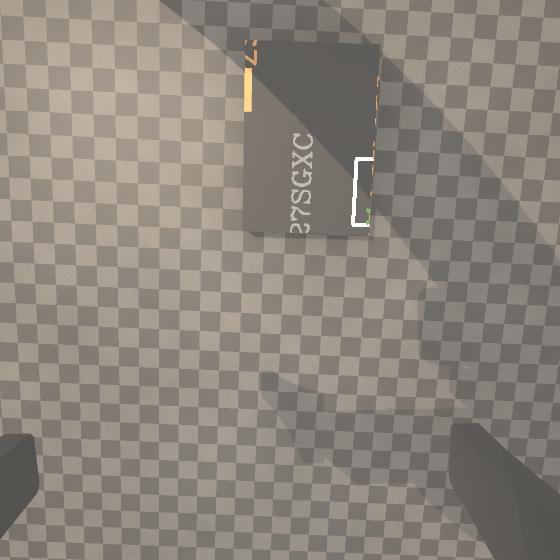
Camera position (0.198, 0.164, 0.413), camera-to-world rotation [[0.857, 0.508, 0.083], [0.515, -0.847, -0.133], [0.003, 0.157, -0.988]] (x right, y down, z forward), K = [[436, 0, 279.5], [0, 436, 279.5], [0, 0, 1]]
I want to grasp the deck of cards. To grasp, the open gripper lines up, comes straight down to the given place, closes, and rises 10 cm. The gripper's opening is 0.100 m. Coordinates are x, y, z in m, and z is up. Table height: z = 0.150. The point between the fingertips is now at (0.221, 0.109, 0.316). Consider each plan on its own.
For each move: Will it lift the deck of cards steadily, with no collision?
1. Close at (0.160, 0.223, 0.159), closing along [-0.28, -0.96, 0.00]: No.
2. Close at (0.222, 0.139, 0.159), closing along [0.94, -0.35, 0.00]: No.
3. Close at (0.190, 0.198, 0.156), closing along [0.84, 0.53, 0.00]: Yes.
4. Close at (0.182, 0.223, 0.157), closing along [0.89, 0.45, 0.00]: Yes.
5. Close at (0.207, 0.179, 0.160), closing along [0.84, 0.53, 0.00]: Yes.
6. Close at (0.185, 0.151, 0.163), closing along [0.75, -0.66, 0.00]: No.
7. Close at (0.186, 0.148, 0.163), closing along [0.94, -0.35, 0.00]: No.
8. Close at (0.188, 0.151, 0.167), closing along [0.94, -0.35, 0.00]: No.
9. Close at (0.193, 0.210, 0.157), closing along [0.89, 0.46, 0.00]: Yes.
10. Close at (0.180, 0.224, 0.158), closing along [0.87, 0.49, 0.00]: Yes.
